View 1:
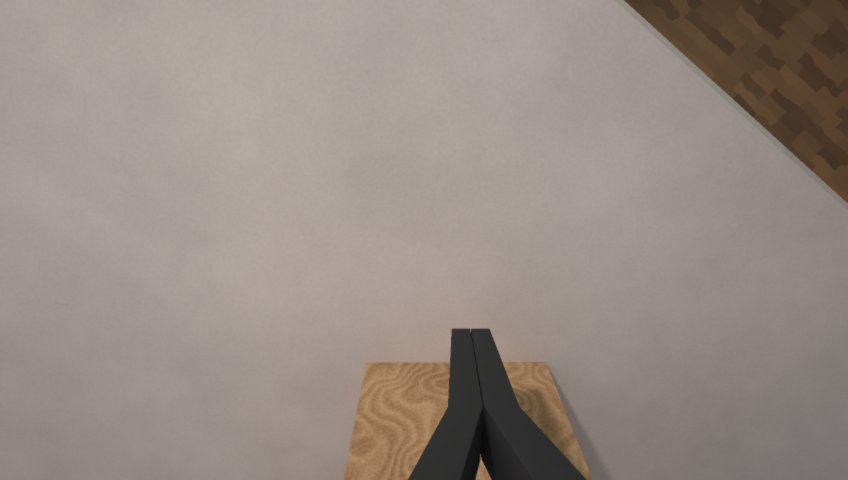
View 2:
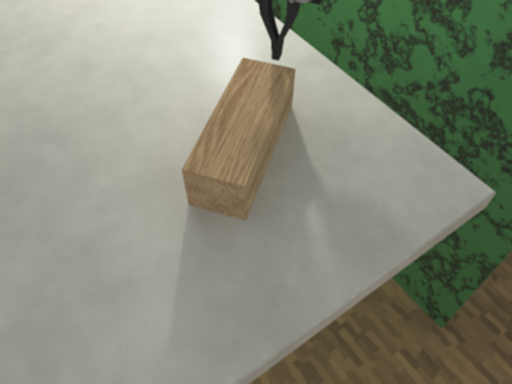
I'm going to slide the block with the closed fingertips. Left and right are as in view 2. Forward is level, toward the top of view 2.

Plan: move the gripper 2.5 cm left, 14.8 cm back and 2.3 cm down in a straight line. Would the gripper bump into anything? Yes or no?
Yes
